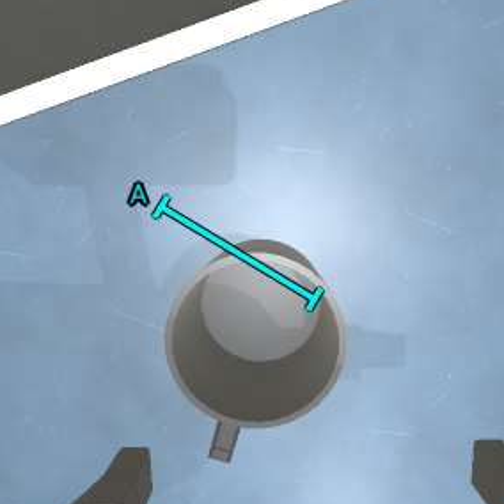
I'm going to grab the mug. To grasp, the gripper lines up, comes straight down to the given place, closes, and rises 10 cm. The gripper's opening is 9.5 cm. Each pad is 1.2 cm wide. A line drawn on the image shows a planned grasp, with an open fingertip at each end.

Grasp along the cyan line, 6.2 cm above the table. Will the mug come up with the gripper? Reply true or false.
false
